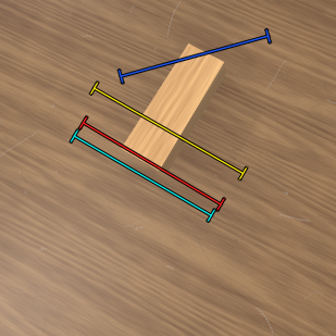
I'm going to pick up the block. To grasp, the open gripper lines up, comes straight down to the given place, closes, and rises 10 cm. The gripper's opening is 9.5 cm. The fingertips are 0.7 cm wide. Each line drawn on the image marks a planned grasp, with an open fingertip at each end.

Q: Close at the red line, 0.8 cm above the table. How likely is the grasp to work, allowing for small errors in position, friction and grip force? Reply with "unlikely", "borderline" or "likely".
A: likely
